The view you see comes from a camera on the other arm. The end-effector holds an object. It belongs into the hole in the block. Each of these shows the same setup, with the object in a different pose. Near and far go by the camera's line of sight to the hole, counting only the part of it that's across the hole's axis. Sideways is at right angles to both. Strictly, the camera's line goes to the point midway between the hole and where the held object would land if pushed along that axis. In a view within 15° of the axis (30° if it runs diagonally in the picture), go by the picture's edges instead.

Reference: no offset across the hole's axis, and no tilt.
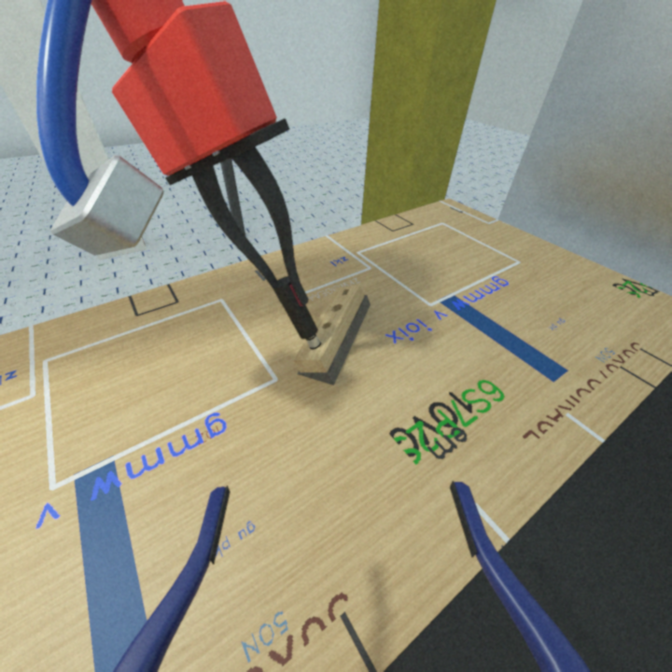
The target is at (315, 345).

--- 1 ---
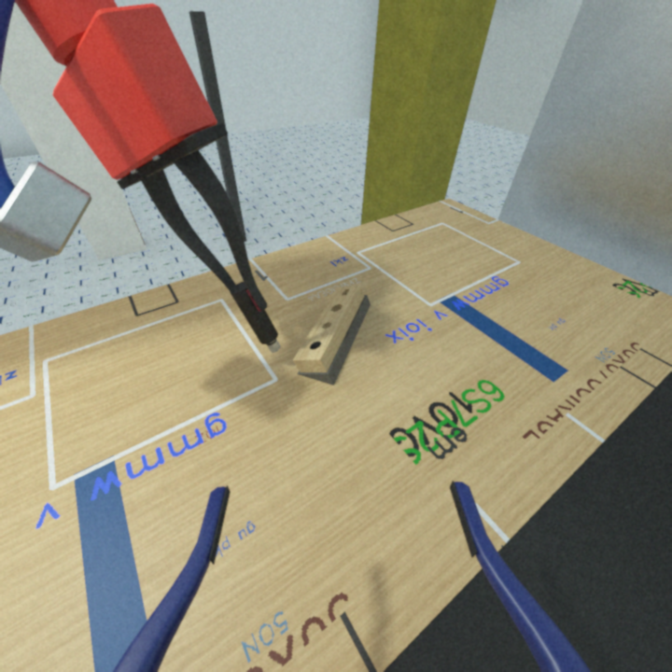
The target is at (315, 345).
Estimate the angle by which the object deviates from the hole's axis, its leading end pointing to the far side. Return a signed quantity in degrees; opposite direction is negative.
2.9
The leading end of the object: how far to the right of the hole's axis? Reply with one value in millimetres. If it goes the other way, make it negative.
-32.7
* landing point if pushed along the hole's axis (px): (281, 358)
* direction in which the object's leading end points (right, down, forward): [0.32, 0.75, 0.59]
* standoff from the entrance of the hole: 12.0 mm

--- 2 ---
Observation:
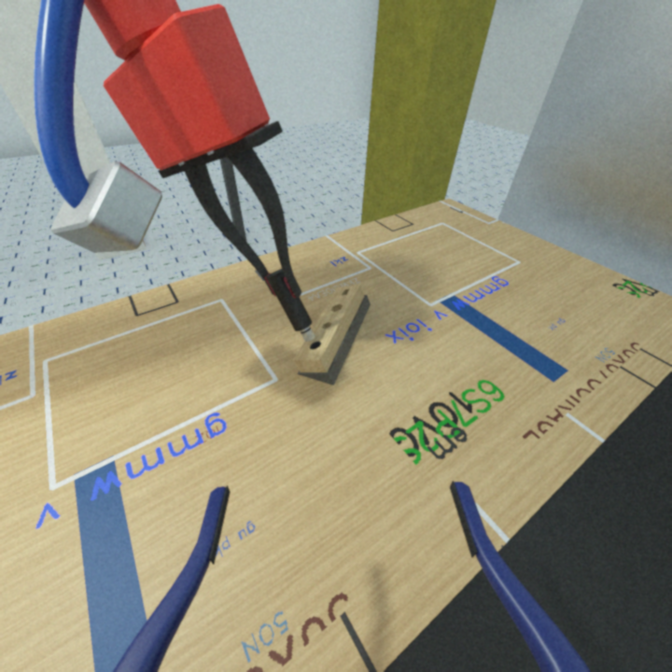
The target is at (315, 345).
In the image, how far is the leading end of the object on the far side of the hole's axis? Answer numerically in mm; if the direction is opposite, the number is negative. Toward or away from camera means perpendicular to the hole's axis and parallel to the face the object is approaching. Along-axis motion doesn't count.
5.3
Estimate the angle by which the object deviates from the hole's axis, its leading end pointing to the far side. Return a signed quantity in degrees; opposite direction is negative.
-11.0
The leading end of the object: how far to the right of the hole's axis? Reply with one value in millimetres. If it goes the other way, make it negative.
-1.5
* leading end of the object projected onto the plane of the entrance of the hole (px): (312, 343)
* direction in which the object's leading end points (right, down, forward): [0.41, 0.83, 0.38]
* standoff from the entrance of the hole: 5.8 mm

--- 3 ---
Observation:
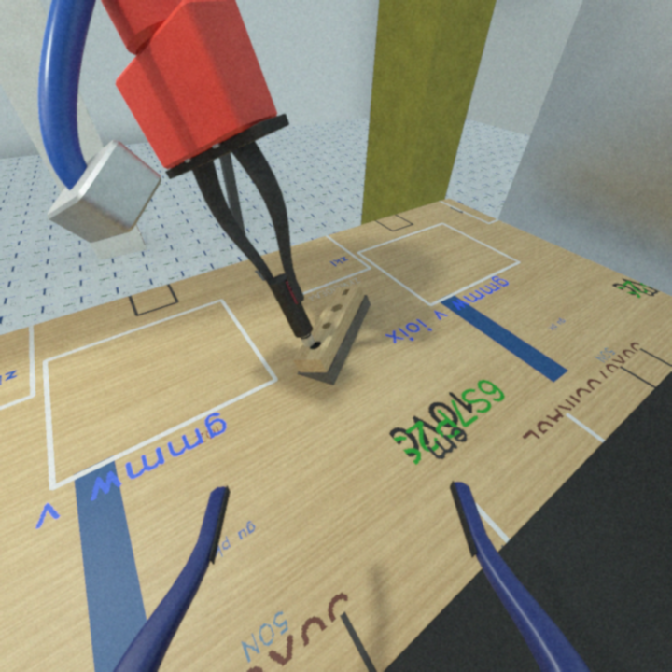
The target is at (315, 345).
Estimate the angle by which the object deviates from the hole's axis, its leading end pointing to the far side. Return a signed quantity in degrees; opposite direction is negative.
-1.2
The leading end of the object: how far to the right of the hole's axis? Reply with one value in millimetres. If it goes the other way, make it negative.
-3.9
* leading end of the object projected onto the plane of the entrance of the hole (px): (311, 346)
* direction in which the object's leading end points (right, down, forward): [0.34, 0.78, 0.53]
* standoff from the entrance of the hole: 4.4 mm

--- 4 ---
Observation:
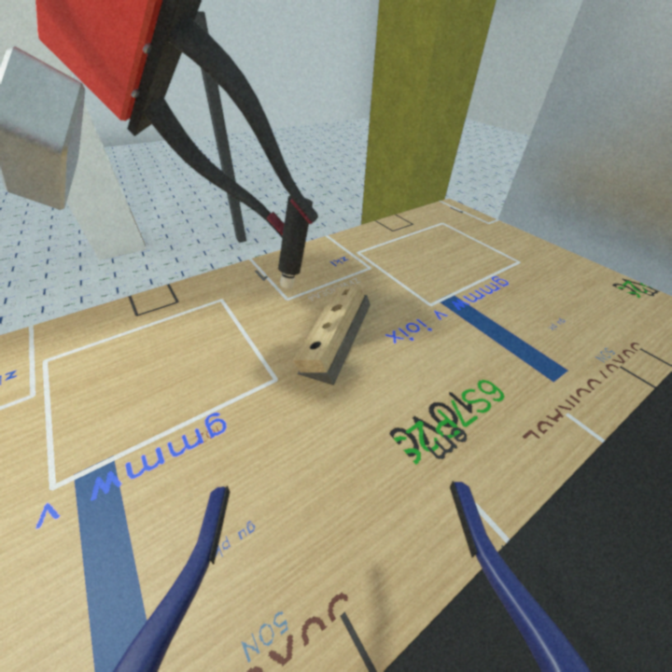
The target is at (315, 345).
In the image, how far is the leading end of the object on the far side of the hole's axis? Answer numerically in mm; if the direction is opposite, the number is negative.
0.8
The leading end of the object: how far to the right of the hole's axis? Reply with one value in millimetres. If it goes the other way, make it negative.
2.0
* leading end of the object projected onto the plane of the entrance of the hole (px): (317, 343)
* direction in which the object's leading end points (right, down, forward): [-0.22, 0.80, 0.56]
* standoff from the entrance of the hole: 63.4 mm

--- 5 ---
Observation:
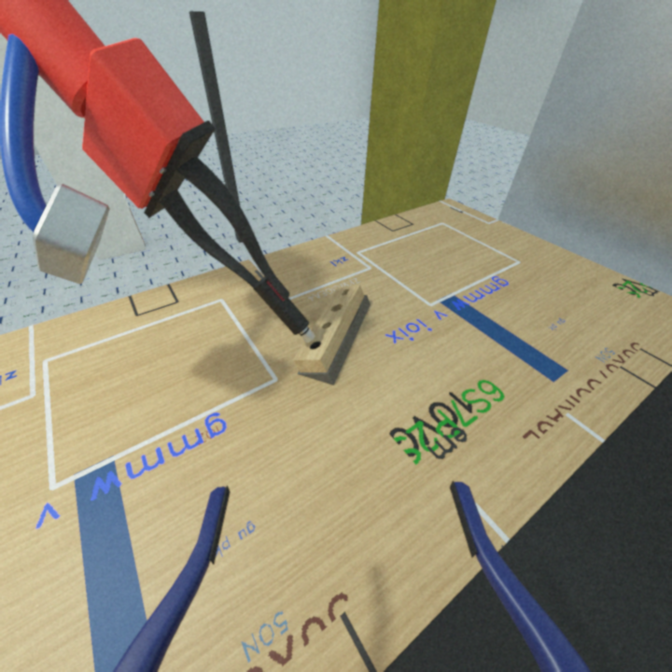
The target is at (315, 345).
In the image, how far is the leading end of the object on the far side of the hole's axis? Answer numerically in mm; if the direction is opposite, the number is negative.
1.1
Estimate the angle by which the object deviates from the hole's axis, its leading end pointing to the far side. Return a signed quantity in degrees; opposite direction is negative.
-10.0
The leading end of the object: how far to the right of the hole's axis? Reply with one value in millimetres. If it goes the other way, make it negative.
-1.0
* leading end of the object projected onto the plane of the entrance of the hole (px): (314, 345)
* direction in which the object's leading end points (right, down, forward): [0.59, 0.71, 0.40]
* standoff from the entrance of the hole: 7.9 mm

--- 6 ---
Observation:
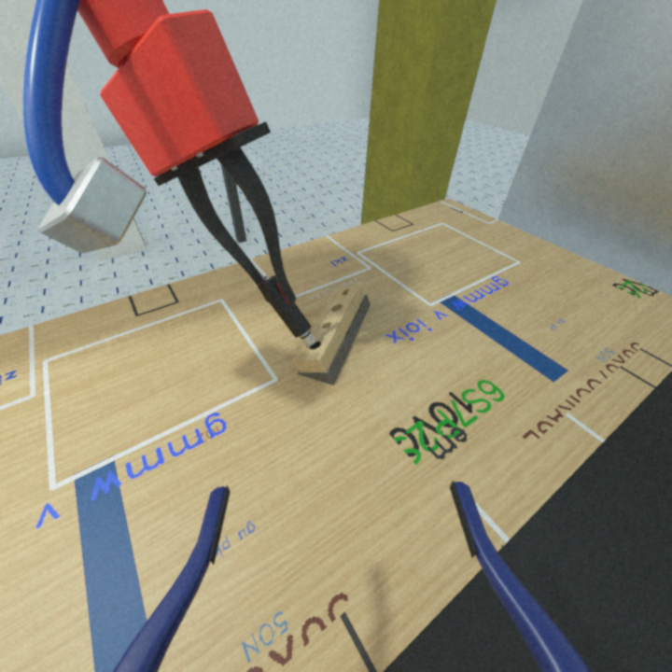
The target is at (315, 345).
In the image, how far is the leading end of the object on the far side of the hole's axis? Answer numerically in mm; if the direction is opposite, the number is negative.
-1.6
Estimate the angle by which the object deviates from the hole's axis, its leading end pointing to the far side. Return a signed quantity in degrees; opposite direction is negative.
-12.0
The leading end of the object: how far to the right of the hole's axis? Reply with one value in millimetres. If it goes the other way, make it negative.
-2.1
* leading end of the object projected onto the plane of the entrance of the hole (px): (313, 347)
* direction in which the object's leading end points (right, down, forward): [0.53, 0.76, 0.37]
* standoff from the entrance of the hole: 5.5 mm
